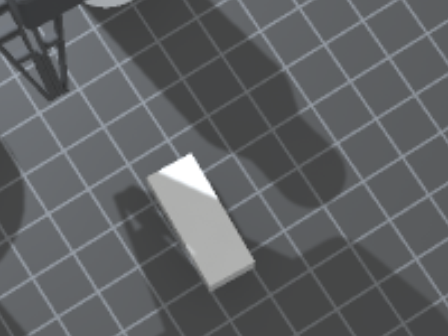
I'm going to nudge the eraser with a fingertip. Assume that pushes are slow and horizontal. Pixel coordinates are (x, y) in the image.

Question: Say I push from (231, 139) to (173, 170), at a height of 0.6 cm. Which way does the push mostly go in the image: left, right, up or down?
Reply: left

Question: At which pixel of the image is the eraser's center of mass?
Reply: (200, 222)

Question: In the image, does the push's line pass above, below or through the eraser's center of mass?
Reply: Above it

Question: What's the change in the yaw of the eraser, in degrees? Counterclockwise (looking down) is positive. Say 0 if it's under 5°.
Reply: 22
